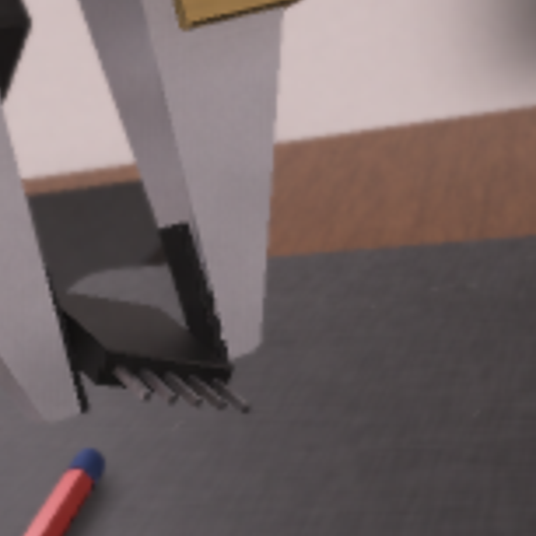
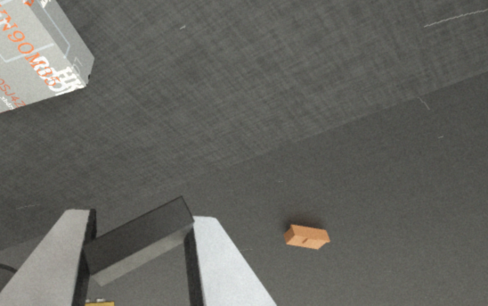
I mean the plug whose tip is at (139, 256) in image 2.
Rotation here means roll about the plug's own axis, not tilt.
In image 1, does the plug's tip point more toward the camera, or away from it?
Toward
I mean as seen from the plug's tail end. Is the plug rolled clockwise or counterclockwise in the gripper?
Counterclockwise
